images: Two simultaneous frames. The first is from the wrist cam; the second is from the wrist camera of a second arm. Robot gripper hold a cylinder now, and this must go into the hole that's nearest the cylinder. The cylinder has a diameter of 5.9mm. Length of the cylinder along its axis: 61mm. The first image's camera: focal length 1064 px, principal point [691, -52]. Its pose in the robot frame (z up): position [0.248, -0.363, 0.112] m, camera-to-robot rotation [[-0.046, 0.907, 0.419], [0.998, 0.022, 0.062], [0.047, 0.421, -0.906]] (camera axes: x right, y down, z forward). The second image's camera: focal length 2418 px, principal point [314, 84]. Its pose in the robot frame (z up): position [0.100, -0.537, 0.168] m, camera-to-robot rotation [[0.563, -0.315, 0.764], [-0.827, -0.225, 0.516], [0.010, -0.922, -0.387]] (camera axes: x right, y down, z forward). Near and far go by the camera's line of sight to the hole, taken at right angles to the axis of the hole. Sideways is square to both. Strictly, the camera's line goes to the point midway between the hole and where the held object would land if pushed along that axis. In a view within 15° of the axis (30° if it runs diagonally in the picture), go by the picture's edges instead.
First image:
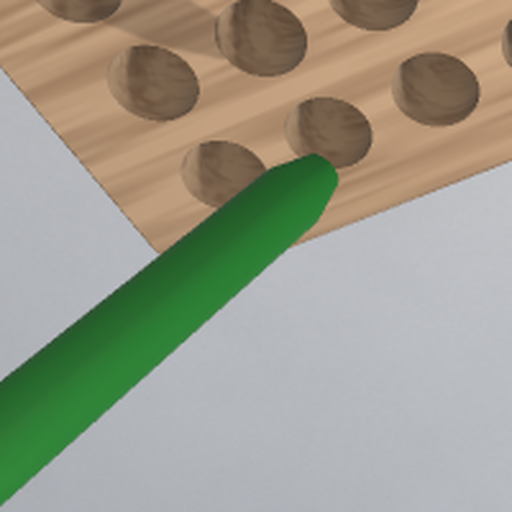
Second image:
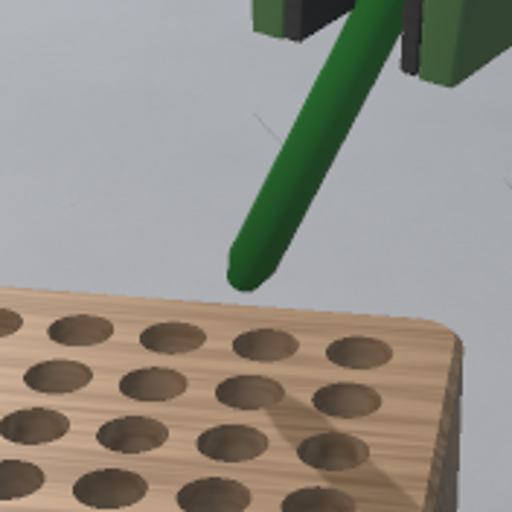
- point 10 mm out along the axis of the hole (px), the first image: [297, 202]

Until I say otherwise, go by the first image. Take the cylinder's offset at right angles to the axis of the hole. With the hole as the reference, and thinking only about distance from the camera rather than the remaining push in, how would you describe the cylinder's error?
Closer to the camera than the target

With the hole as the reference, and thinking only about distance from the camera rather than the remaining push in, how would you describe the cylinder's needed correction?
Further from the camera
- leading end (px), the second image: [241, 281]
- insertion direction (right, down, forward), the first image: [-0.05, -0.42, 0.91]
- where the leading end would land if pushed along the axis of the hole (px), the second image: [241, 348]

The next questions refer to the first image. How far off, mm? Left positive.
-1 mm

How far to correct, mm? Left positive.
1 mm
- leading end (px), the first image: [320, 172]
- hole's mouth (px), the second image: [265, 345]
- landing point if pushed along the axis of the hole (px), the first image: [346, 113]
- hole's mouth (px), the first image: [328, 133]

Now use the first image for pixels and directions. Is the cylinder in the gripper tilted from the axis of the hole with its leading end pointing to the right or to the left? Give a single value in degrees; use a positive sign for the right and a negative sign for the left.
22

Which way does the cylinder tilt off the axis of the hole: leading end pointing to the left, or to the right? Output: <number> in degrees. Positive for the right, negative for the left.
22
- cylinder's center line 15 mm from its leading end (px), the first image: [181, 289]
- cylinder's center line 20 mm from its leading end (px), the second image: [306, 157]

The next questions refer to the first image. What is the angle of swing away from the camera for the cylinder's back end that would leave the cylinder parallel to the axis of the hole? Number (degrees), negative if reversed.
-13

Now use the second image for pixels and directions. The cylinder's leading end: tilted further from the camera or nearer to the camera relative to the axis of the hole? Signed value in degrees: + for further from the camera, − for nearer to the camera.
14

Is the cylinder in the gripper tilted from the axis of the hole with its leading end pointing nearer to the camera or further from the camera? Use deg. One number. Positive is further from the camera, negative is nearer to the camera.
14
